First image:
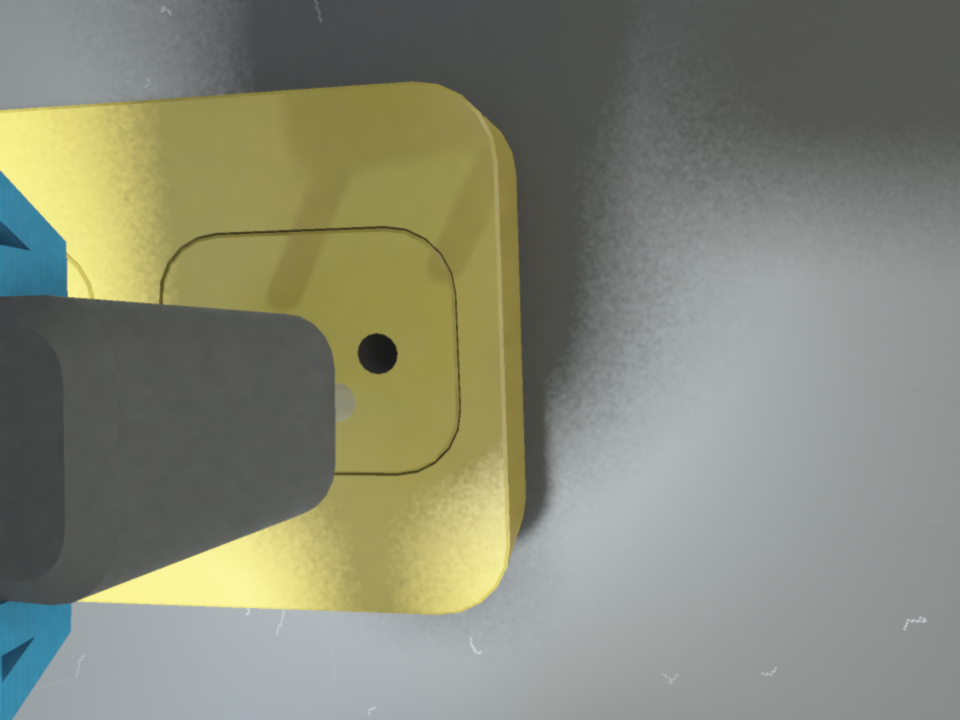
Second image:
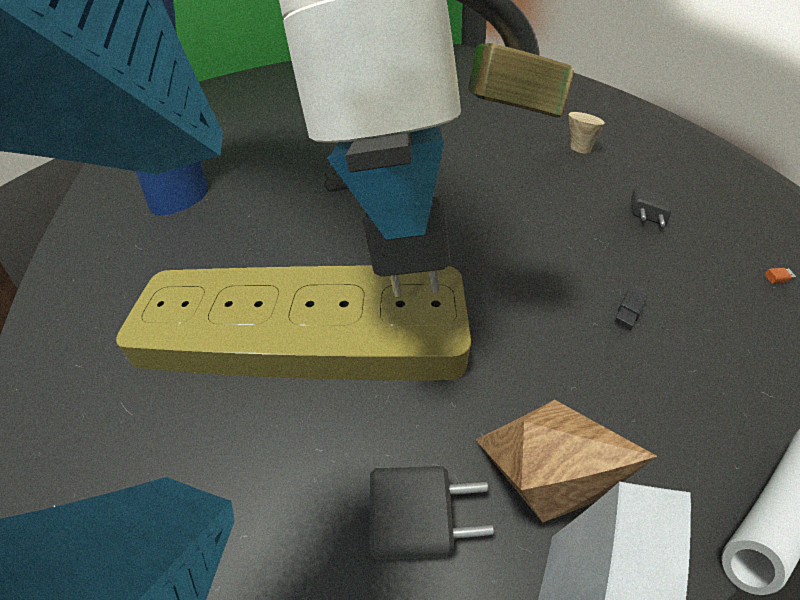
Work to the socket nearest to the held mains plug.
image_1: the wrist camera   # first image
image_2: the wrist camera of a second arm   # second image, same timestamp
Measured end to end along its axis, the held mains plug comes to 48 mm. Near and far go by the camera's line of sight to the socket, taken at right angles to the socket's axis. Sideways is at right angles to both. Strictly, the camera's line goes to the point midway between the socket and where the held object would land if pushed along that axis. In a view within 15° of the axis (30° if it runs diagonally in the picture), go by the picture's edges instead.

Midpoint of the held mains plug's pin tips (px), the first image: (266, 401)
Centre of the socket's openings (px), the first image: (307, 354)
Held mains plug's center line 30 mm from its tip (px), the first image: (71, 422)
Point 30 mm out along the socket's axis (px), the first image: (191, 399)
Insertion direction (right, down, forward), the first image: [0.16, -0.15, 0.98]
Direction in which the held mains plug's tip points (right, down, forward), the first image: [0.29, -0.01, 0.96]
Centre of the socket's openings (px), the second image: (418, 303)
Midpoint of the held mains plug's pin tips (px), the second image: (416, 293)
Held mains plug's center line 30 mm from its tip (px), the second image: (408, 241)
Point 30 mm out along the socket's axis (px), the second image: (418, 259)
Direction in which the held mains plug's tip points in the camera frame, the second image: [0.15, 0.80, 0.58]
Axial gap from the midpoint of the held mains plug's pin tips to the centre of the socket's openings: 11 mm
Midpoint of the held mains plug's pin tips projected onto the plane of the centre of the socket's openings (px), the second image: (416, 309)
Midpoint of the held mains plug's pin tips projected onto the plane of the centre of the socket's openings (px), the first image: (301, 384)
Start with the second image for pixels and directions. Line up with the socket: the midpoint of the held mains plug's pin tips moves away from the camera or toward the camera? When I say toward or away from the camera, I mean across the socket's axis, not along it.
Away
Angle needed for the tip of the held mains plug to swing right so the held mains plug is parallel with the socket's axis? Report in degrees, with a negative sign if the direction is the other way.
-8
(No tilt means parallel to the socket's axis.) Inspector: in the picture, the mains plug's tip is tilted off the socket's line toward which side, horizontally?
Right
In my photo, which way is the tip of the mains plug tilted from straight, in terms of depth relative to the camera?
Toward the camera
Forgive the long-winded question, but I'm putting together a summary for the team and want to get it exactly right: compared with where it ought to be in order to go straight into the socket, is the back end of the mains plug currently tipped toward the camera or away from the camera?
Away
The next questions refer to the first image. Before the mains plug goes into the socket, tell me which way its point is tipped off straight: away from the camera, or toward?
Toward
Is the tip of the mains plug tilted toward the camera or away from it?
toward
